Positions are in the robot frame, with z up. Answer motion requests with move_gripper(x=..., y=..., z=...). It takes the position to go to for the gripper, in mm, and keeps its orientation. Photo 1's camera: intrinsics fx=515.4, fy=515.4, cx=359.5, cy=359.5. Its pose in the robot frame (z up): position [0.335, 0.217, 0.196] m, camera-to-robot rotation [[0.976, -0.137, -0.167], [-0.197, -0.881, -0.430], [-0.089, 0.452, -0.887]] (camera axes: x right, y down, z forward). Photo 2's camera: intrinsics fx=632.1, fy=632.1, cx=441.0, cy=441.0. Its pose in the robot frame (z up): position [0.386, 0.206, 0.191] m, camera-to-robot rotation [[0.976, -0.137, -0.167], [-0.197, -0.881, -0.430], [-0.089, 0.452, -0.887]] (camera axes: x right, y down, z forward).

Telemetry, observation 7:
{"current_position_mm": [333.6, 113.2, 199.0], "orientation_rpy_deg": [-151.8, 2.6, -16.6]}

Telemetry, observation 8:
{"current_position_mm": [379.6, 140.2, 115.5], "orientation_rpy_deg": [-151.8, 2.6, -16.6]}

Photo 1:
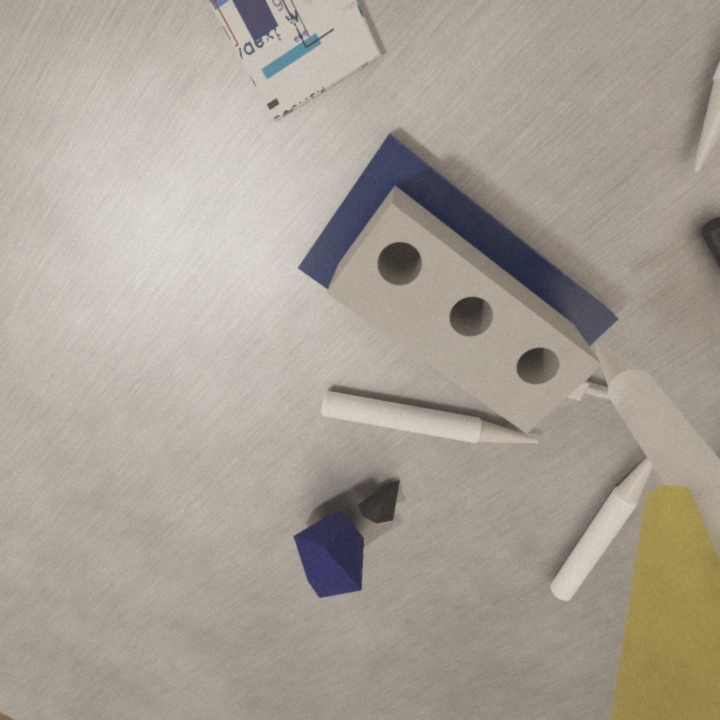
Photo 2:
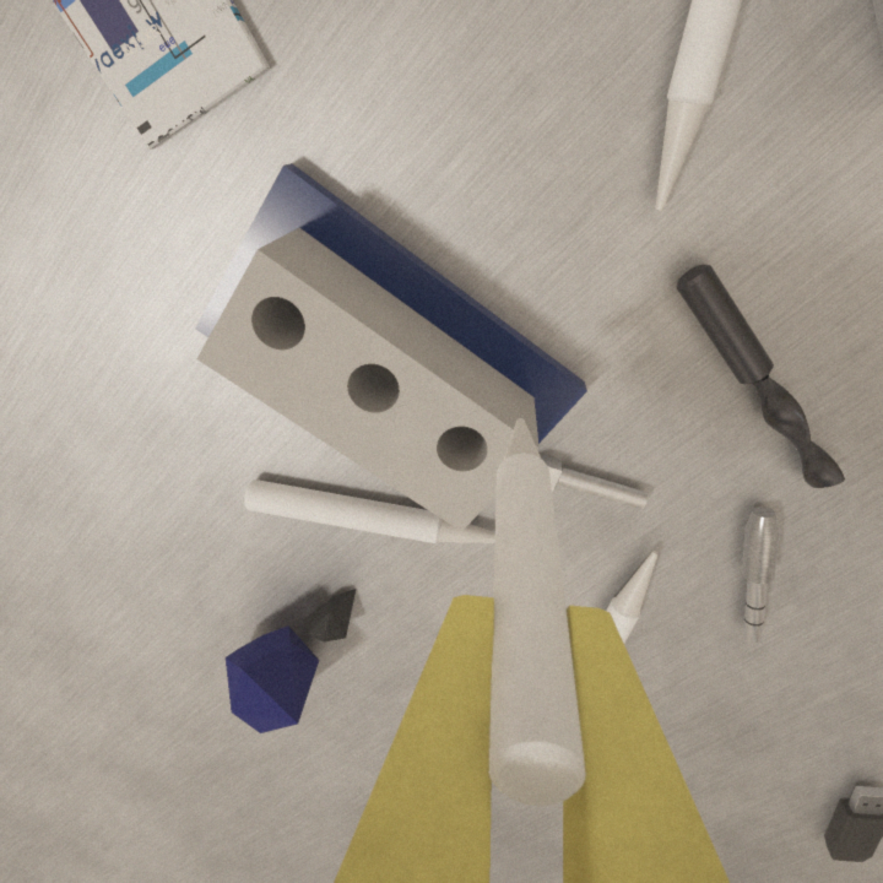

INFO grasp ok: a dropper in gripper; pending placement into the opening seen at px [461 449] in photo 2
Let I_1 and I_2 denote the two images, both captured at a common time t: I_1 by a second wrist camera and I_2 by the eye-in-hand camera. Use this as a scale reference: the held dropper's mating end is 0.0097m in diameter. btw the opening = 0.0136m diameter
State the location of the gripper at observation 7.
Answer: [333.6, 113.2, 199.0]
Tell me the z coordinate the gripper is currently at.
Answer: 115.5
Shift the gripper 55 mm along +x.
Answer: move_gripper(x=434.6, y=140.2, z=115.5)
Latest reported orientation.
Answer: [-151.8, 2.6, -16.6]
